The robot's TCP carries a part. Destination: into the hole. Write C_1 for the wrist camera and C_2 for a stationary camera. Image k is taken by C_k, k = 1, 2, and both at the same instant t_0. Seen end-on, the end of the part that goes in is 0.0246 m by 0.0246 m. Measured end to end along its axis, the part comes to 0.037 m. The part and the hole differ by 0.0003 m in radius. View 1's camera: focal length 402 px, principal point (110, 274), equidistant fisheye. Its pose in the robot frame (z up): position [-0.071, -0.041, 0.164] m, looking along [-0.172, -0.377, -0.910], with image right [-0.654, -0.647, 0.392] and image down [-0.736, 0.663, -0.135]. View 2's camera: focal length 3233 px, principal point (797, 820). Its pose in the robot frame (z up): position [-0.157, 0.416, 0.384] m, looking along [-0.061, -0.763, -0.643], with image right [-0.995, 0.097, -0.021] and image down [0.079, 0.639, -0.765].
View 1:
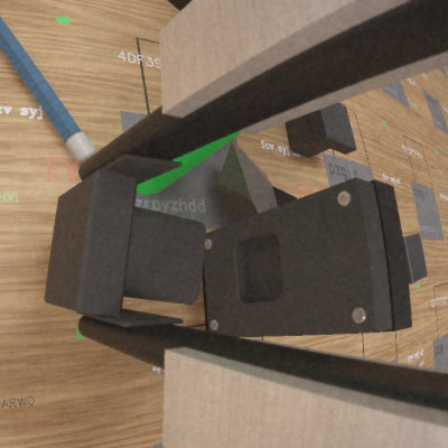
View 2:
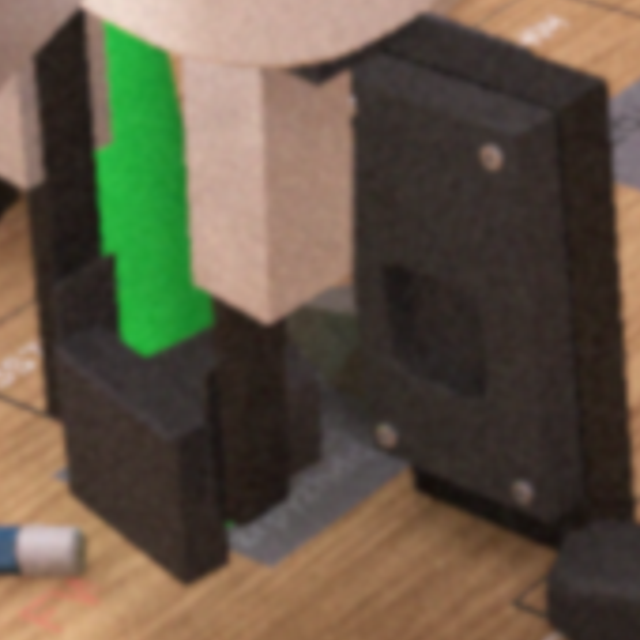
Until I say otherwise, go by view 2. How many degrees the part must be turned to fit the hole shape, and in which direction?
8° counterclockwise
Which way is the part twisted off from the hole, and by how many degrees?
Clockwise, 8°
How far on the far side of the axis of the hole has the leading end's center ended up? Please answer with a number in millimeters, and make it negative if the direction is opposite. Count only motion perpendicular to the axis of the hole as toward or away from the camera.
-6
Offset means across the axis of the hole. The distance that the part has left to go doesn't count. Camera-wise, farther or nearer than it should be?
Nearer
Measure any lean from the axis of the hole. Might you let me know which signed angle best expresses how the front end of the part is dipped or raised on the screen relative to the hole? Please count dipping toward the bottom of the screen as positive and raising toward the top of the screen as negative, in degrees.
+5°
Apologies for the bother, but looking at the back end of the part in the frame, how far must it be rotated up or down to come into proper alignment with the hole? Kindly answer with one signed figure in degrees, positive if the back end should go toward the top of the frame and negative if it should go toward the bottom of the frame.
-5°
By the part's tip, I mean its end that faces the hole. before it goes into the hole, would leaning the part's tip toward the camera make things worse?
yes
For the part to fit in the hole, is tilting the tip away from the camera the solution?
Yes
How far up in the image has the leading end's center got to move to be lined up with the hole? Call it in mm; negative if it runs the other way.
-7
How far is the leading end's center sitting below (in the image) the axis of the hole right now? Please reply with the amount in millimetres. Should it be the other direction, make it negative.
-7
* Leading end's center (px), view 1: (179, 263)
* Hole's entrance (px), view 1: (257, 269)
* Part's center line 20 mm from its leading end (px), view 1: (121, 253)
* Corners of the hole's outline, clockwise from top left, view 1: (233, 243), (276, 230), (283, 298), (238, 304)
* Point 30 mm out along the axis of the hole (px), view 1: (194, 268)
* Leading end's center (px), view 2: (278, 388)
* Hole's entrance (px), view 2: (434, 334)
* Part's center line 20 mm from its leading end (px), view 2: (191, 431)
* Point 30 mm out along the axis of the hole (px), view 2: (329, 402)
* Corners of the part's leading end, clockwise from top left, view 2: (233, 303), (319, 366), (322, 472), (238, 409)
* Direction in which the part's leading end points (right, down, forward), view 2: [0.70, -0.47, 0.54]
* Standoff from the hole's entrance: 42 mm
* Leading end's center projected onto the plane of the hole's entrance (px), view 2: (429, 290)
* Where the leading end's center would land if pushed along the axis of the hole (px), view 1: (274, 265)
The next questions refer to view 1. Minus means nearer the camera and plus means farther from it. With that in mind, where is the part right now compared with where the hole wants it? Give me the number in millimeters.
-10 mm
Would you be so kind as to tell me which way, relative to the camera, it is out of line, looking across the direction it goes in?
Toward the camera
